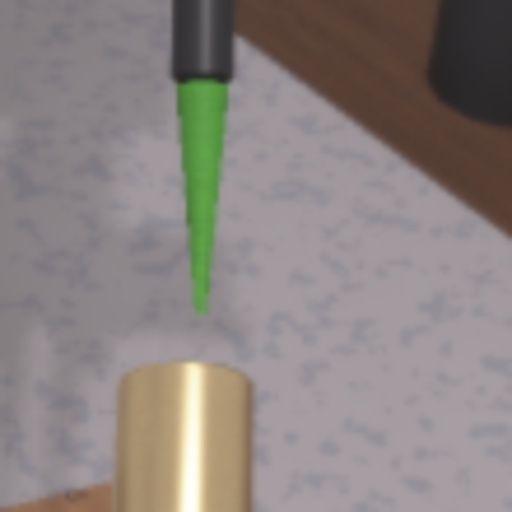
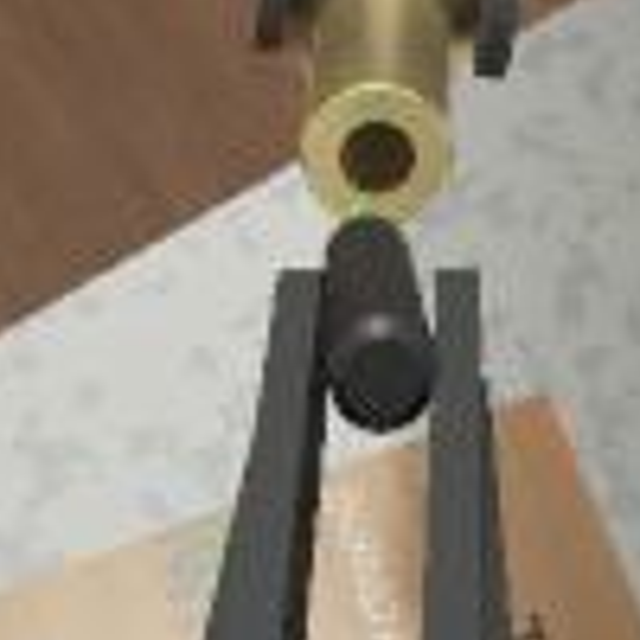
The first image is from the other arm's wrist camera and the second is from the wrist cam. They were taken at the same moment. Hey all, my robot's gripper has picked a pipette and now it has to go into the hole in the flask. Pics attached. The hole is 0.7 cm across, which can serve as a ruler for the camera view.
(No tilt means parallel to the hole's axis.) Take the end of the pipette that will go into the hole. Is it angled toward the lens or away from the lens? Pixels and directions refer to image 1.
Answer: Away from the lens
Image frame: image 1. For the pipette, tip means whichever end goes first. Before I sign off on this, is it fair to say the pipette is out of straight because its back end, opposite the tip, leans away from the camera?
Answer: No
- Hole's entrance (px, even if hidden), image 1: x=186, y=382
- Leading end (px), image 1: x=200, y=314
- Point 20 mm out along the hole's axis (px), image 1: x=191, y=199
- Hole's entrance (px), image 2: x=377, y=157
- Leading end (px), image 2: x=359, y=207
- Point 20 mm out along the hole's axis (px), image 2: x=372, y=268
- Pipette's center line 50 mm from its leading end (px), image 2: x=376, y=332
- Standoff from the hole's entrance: 8 mm
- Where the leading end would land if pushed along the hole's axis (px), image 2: x=361, y=168
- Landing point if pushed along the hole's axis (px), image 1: x=198, y=385
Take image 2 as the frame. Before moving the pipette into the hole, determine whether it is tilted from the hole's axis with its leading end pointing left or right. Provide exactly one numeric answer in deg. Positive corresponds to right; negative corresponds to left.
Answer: -2
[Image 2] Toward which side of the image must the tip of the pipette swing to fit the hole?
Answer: Right
